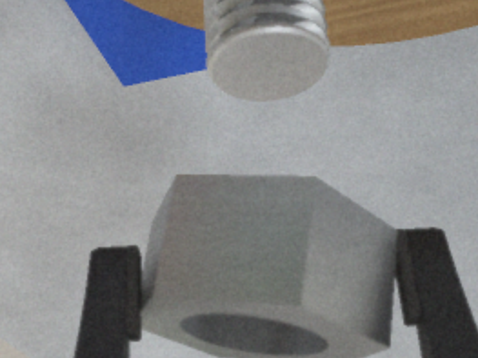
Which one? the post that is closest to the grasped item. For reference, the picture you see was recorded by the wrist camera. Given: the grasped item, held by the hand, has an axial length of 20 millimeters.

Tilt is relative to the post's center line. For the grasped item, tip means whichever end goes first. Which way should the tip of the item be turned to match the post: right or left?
Left

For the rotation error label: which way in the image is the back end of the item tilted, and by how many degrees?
Left, 11°

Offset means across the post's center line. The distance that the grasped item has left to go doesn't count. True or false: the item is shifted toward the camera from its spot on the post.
False

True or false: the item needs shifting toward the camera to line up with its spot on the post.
True

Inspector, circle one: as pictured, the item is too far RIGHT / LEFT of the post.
Left
